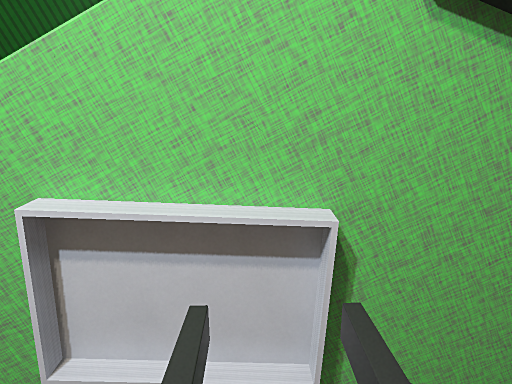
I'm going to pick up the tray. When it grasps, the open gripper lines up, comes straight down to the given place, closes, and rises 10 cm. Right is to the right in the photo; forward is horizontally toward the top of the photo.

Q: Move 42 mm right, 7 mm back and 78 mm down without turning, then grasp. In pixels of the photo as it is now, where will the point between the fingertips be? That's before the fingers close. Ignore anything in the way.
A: [329, 255]

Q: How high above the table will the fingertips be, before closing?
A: 14 mm

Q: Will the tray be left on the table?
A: No.

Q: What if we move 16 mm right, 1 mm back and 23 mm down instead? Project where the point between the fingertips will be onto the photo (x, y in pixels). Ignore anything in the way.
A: [304, 294]

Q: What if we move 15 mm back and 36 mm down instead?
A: [270, 303]

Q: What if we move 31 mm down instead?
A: [271, 284]

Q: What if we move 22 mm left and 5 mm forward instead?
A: [225, 311]
